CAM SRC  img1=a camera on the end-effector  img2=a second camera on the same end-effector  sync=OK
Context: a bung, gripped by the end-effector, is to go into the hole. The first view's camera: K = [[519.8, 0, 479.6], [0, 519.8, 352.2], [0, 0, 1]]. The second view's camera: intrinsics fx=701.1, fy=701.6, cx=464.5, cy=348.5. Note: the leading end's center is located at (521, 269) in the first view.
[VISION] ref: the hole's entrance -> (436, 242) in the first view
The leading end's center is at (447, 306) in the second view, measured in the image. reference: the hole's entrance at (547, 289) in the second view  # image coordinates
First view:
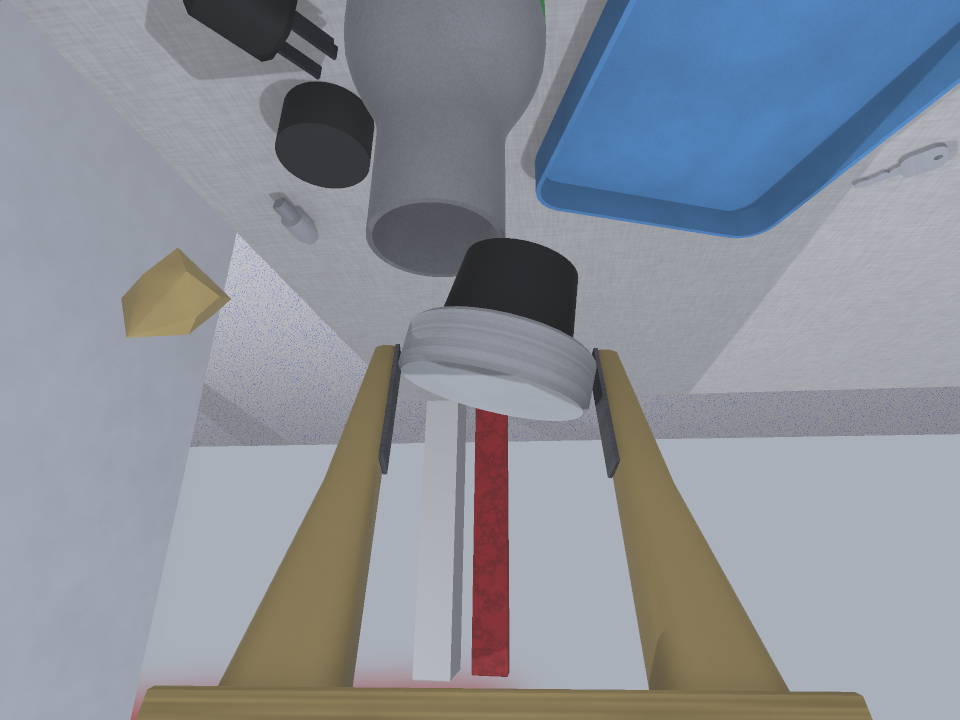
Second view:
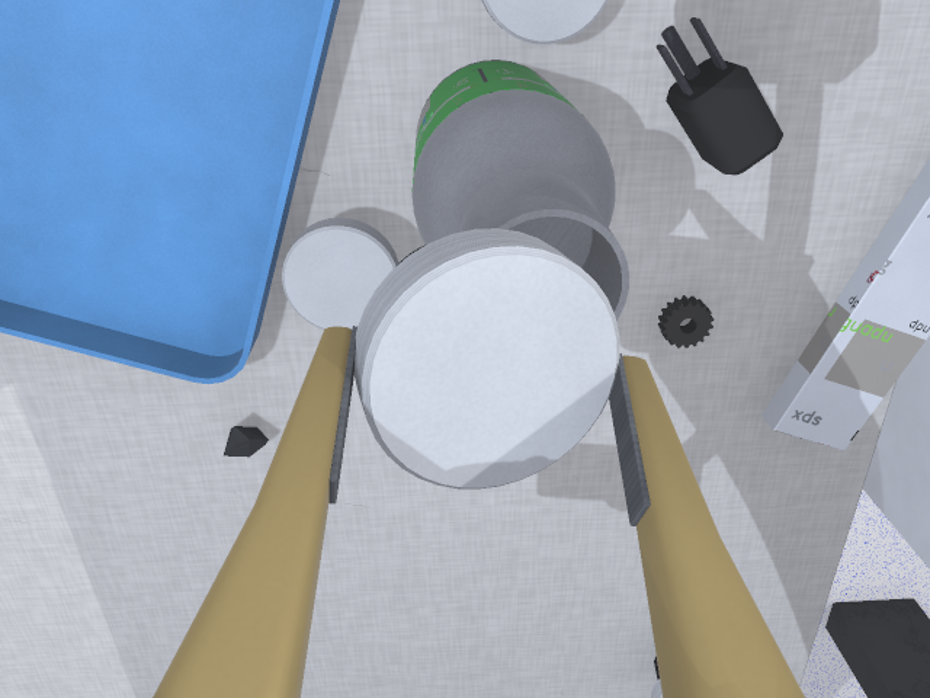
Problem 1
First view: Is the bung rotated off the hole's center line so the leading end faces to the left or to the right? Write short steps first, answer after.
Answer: Leading end at (521, 269)
30 mm back along its center line: (491, 391)
If it were straight, that would be at (523, 393)
The difference has a component of 31.6 px to the left
At about 4.69 px/mm, that's 31.6 / 4.69 = 6.7 mm
Its rear end leans asin(6.7 / 30) = 13° that way, so its leading end points to the right
=> right

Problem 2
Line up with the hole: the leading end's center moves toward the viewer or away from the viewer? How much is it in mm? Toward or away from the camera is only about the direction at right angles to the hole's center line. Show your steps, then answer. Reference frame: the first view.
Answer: The first view: leading end at (521, 269), hole at (436, 242)
The second view: leading end at (447, 306), hole at (547, 289)
Let g be the gap along the axis, d the offset away from the first view's camera, and s the offset to the right in the first view
s ≈ 20.2 mm
In the first view it looks 4.7 mm out along the axis: 0.84 g + 0.55 d - 0.05 s = 4.7
In the second view it looks -3.5 mm out along the axis: 0.43 g - 0.79 d - 0.43 s = -3.5
Solving: g = 8.2 mm, d = -2.1 mm
=> away, 2.1 mm

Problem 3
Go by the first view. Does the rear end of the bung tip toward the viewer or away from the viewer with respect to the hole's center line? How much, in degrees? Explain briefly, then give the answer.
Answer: If it were straight, the bung would be seen about 59° from end-on
It's seen about 63° from end-on
Its rear end leans 63 - 59 = 4° away from the viewer, so its leading end points toward the viewer
=> away, 4 deg
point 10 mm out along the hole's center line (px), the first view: (434, 278)
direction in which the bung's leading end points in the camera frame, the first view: [0.24, -0.93, 0.29]
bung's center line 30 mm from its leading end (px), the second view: (497, 378)
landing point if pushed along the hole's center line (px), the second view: (446, 289)
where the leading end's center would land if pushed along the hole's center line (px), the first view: (520, 238)
